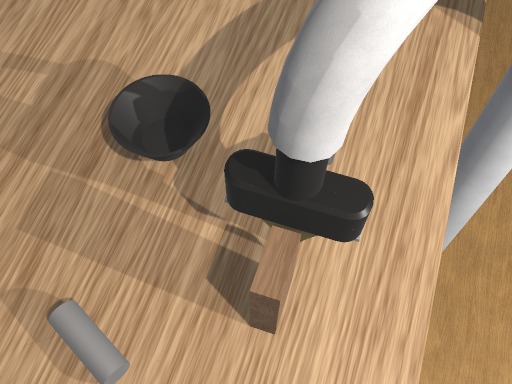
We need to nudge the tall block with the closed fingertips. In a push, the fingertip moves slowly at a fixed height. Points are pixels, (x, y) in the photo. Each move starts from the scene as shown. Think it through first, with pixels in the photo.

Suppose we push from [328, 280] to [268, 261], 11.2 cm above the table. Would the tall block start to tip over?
Center of mass: [273, 283]
The push is 11.2 cm up, and the edge of the base is 1.3 cm past the center of mass.
Tipping takes table friction over about 0.1, and most tables have more.
Answer: Yes

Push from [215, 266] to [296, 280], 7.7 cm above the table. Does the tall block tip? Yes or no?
Center of mass: [273, 283]
The push is 7.7 cm up, and the edge of the base is 1.4 cm past the center of mass.
Tipping takes table friction over about 0.2, and most tables have more.
Answer: Yes
